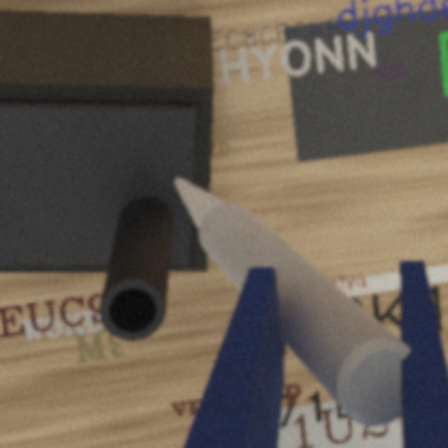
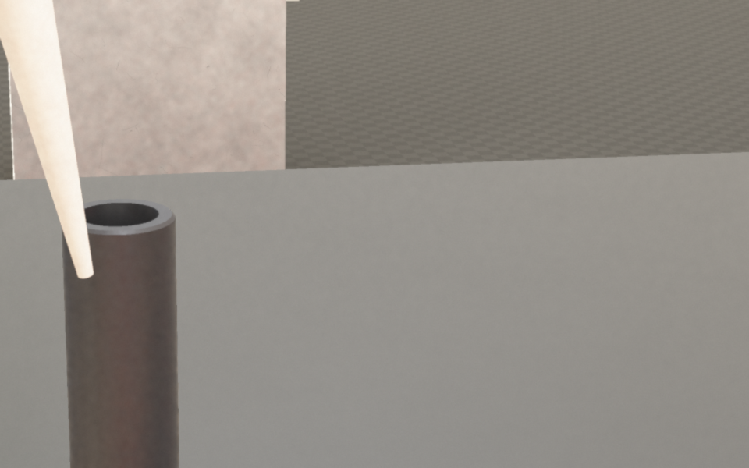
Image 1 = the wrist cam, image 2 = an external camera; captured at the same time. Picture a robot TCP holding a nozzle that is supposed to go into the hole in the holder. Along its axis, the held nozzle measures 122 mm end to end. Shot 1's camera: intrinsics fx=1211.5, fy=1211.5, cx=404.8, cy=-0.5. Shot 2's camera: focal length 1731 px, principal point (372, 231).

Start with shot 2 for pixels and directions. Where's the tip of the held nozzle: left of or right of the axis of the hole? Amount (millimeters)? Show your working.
Tip at (85, 274), hole at (118, 214)
Gap along the axis ≈ 2.7 mm
Pushed straight in, it lands at (86, 298)
Its miss has a component of 34.3 px left
Scale that way ≈ 9.1 px/mm
Offset = 34.3 / 9.1 = 3.8 mm
Answer: 3.8 mm left
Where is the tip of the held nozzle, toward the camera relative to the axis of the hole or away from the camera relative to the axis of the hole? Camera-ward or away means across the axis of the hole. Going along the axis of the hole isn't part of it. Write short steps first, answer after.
Shot 2: tip at (85, 274), hole at (118, 214)
Shot 1: tip at (178, 181), hole at (132, 310)
Let g be the gap along the axis, d the offset away from shot 2's camera, and s the offset to the right in shot 2
s ≈ -3.8 mm
In shot 2 it looks -6.1 mm out along the axis: 0.95 g + 0.3 d = -6.1
In shot 1 it looks -25.6 mm out along the axis: 0.38 g + 0.92 d - 0.05 s = -25.6
Solving: g = 2.8 mm, d = -29.2 mm
Answer: Toward
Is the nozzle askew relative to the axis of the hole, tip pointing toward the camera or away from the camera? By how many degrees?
8° away
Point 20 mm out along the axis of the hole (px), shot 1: (126, 352)
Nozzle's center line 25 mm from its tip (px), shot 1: (203, 206)
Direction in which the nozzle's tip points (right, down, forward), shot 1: [-0.35, -0.04, 0.93]
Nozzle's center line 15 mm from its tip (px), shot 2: (54, 142)
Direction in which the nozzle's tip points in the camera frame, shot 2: [0.13, 0.88, 0.45]
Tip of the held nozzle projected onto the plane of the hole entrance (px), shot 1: (178, 177)
